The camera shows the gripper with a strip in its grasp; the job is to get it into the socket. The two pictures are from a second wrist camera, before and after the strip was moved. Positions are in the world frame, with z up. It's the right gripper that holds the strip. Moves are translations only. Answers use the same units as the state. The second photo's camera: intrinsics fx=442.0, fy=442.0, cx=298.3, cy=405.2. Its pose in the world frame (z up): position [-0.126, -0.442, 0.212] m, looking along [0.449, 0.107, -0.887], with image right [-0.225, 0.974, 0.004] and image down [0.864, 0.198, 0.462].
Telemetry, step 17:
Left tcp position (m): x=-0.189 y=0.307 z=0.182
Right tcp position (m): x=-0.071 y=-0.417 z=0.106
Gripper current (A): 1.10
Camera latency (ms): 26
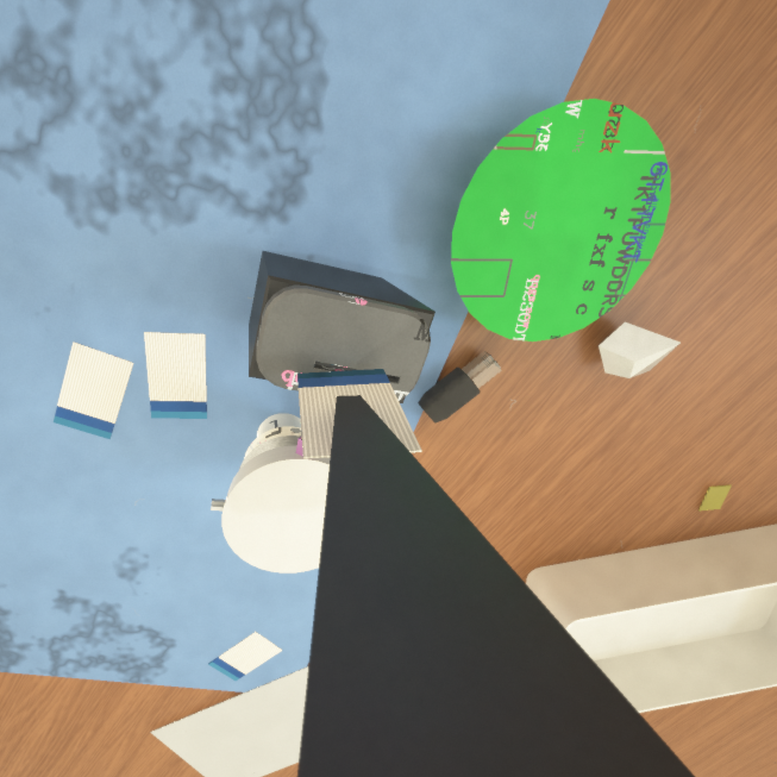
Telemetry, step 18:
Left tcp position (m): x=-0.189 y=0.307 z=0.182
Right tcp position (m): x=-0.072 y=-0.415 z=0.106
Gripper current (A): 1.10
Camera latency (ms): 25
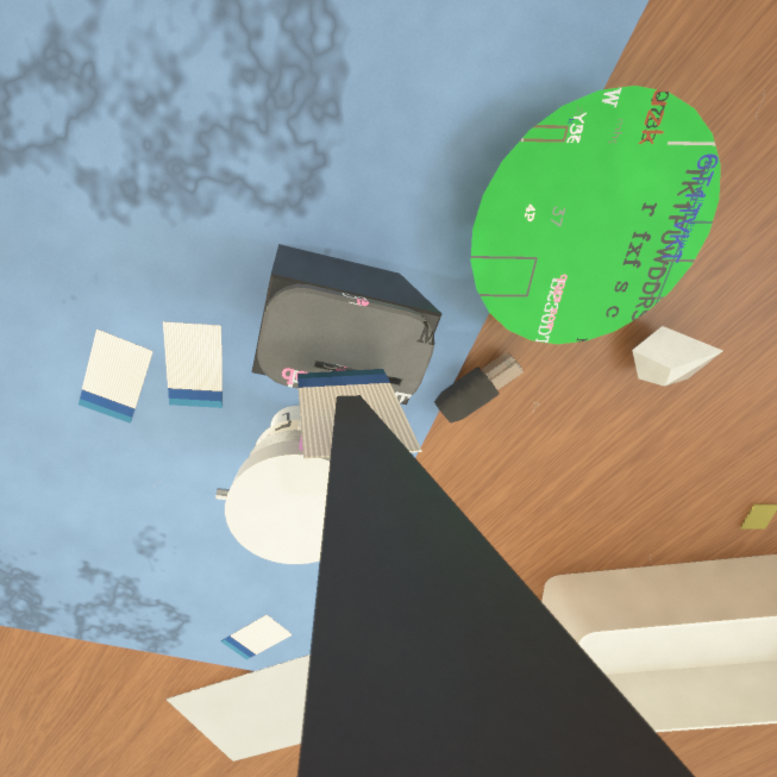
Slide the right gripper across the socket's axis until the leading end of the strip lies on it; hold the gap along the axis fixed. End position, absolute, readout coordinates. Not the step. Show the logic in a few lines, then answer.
Now at x=-0.072 y=-0.415 z=0.106
Move by x=0.000 y=0.006 z=0.000
x: -0.072 + 0.000 = -0.072
y: -0.415 + 0.006 = -0.409
z: 0.106 + 0.000 = 0.106
=> x=-0.072 y=-0.409 z=0.106
